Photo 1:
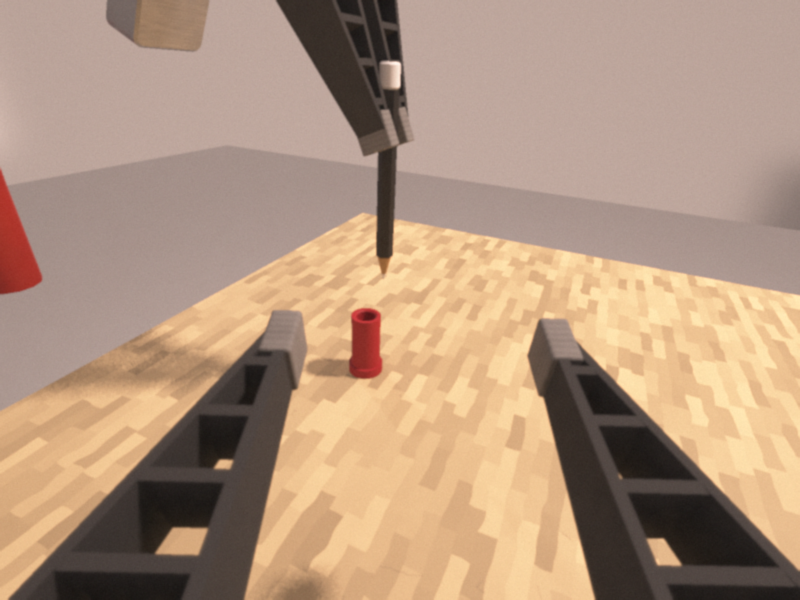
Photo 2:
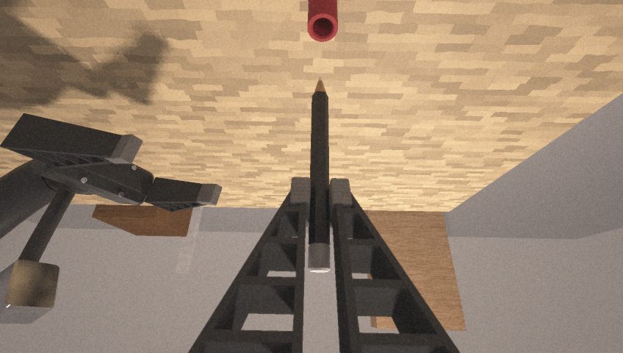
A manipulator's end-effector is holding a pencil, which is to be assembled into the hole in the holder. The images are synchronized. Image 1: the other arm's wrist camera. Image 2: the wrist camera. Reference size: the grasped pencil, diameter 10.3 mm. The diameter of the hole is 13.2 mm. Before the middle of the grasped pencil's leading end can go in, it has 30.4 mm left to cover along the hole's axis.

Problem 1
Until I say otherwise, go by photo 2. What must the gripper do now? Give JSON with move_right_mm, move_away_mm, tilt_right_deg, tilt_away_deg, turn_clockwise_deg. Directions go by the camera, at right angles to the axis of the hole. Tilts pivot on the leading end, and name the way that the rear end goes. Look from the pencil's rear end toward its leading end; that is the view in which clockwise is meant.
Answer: {"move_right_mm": 1.5, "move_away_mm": -12.5, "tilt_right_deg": 0, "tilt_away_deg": 0, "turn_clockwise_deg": 0}
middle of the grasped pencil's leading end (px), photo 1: (383,279)
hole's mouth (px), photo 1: (366,315)
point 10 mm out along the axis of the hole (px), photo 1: (366,302)
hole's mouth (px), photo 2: (322,28)
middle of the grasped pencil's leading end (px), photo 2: (320,77)
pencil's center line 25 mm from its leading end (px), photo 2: (320,108)
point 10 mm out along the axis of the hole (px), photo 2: (322,38)
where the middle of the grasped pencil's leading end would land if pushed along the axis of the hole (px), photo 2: (320,45)
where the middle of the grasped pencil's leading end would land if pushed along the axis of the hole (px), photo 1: (382,320)

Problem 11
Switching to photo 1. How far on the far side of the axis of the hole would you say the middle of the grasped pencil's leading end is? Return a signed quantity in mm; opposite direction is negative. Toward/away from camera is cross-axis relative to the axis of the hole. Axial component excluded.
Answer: -6

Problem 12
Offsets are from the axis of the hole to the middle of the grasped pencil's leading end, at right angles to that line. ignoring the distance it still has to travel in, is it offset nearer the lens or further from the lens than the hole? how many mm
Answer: nearer the lens, 6 mm
